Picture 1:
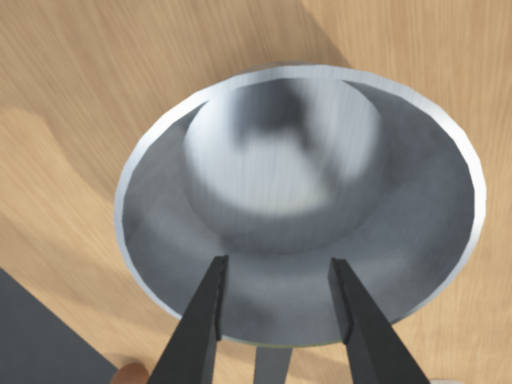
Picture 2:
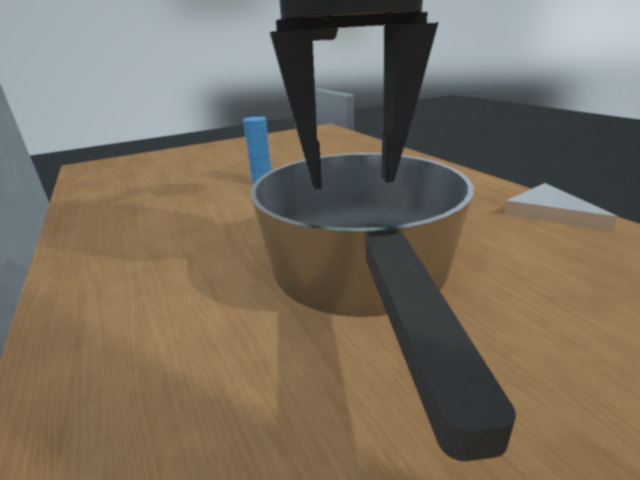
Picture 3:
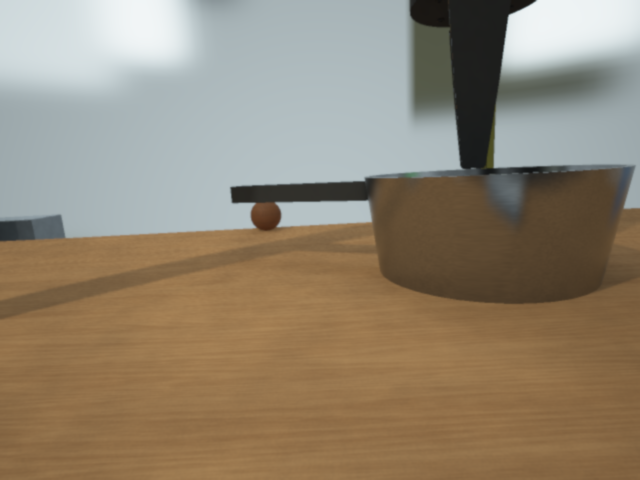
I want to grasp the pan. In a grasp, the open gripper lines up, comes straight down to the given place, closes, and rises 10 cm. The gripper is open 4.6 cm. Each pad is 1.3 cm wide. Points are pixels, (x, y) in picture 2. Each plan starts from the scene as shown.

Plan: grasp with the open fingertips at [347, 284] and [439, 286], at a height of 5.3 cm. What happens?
It swings in the fingers, since they grip too far from its center of mass.

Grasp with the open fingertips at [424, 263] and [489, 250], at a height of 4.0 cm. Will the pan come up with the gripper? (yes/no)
no
